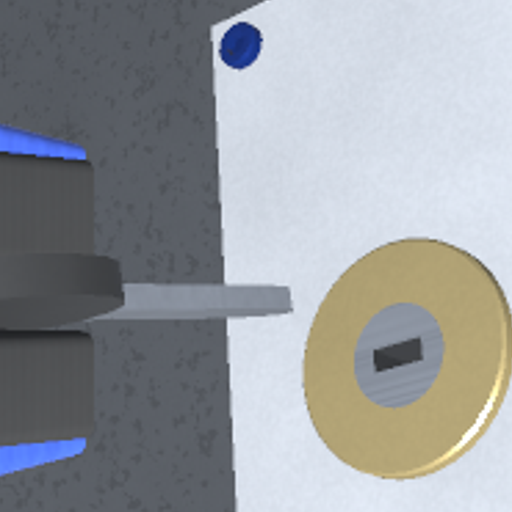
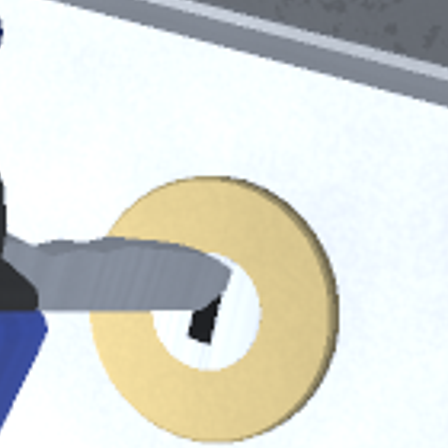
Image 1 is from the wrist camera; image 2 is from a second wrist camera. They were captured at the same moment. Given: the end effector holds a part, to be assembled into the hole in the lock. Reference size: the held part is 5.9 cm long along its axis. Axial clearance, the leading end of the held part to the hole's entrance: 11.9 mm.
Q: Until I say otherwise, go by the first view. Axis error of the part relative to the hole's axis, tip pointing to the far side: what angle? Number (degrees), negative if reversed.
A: 6
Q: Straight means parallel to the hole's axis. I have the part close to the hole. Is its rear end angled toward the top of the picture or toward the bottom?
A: Bottom
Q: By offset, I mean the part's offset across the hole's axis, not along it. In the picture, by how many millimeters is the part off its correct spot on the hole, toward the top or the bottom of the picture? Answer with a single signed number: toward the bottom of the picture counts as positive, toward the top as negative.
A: -1 mm
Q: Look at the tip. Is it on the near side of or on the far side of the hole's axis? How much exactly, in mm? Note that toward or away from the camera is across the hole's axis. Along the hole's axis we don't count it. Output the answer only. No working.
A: Far side, 9 mm
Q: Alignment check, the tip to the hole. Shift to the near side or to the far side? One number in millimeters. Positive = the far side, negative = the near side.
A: -9
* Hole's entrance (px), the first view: (397, 355)
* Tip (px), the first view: (284, 302)
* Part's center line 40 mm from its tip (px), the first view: (20, 302)
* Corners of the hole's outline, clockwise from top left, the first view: (373, 350), (421, 336), (423, 359), (375, 373)
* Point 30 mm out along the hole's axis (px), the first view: (227, 293)
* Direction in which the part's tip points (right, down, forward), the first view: [0.63, 0.00, 0.78]
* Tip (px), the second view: (219, 274)
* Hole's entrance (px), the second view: (205, 311)
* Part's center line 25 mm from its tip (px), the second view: (44, 272)
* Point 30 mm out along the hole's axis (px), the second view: (65, 346)
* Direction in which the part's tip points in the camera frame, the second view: [0.63, 0.00, 0.78]
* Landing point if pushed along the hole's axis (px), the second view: (267, 264)
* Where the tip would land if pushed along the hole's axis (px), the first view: (347, 325)
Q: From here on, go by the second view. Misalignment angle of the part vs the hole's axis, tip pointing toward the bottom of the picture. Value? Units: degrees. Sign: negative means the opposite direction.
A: 8
